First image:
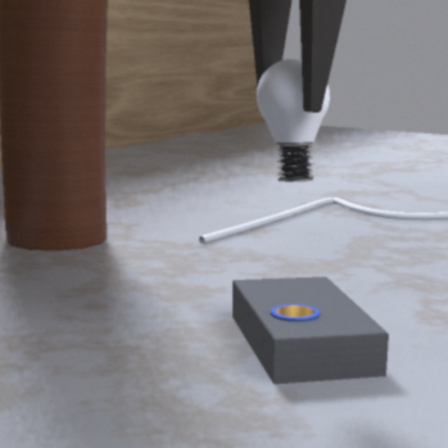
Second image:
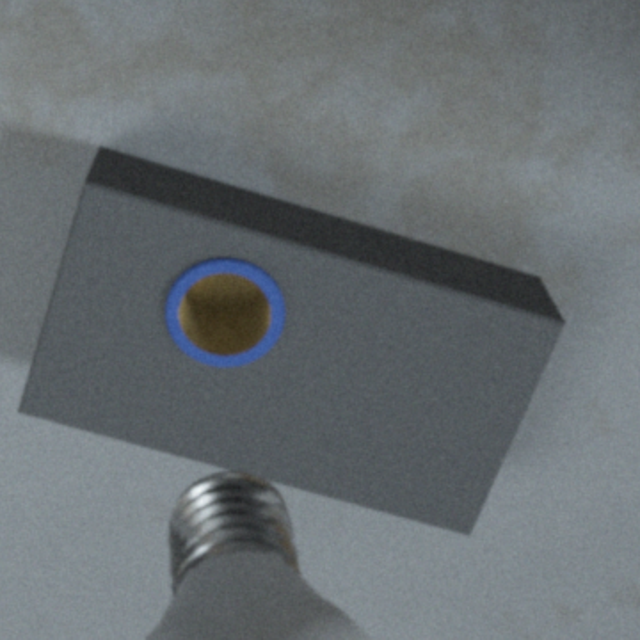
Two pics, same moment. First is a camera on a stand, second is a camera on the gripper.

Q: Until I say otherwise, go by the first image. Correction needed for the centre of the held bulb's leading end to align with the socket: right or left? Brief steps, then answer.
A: Leading end at [295, 180], socket at [295, 311]
Gap along the axis ≈ 60.4 mm
Pushed straight in, it lands at [291, 310]
Its miss has a component of 3.6 px left
Scale that way ≈ 2.15 px/mm
Offset = 3.6 / 2.15 = 1.7 mm
Answer: Right

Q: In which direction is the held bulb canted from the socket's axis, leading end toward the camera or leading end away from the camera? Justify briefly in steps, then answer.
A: If it were straight, the held bulb would be seen about 81° from end-on
It's seen about 86° from end-on
Its tail end leans 86 - 81 = 5° away from the camera, so its leading end points toward the camera
Answer: Toward

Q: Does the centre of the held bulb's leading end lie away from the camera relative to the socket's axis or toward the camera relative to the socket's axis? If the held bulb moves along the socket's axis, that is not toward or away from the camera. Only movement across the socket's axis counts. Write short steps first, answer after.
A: The first image: leading end at [295, 180], socket at [295, 311]
The second image: leading end at [228, 519], socket at [225, 315]
Let g be the gap along the axis, d the offset away from the first image's camera, and s the offset to the right in the first image
s ≈ -1.7 mm
In the first image it looks 58.1 mm out along the axis: 0.95 g + 0.3 d = 58.1
In the second image it looks 2.2 mm across the axis (right is positive): 0.87 d - 0.49 s = 2.2
Solving: g = 60.7 mm, d = 1.6 mm
Answer: Away
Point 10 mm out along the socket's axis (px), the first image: [296, 290]
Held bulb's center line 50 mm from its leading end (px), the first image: [292, 64]
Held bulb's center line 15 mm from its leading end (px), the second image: [238, 598]
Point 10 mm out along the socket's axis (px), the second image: [223, 341]
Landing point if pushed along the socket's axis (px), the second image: [236, 312]
